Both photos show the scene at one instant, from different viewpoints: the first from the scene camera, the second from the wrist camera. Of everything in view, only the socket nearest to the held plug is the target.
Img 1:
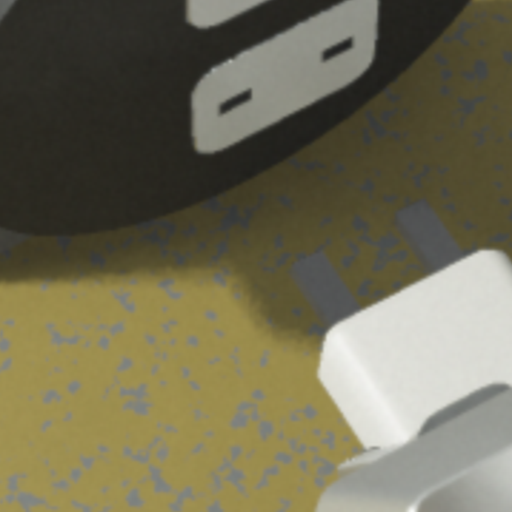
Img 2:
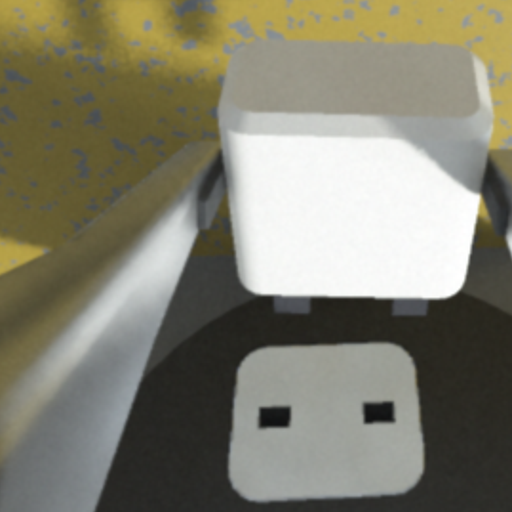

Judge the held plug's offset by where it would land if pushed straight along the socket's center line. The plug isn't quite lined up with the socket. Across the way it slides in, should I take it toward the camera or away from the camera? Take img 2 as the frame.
toward
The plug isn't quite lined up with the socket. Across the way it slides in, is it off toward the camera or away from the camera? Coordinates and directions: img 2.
away
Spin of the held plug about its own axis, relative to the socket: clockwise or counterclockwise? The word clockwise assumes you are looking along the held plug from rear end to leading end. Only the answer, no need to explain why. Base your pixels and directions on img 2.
clockwise
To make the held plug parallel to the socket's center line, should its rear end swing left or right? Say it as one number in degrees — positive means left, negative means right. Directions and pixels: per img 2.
0.0
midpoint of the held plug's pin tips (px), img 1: [356, 234]
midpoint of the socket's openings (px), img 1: [286, 75]
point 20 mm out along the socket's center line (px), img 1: [343, 157]
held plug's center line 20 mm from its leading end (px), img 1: [415, 320]
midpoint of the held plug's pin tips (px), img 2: [350, 305]
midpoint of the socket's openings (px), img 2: [327, 414]
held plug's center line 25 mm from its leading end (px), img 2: [353, 223]
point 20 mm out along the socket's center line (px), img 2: [326, 366]
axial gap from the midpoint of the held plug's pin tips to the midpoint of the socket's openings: 33 mm
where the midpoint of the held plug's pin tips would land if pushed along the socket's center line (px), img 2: [348, 389]
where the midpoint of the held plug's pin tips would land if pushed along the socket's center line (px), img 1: [264, 100]
